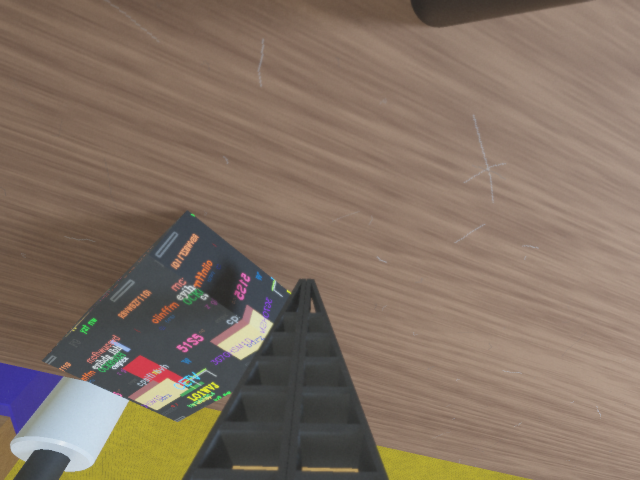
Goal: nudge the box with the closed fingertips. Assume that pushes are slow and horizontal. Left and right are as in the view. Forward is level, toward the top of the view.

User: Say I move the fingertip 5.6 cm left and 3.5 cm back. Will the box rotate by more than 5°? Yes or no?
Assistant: No
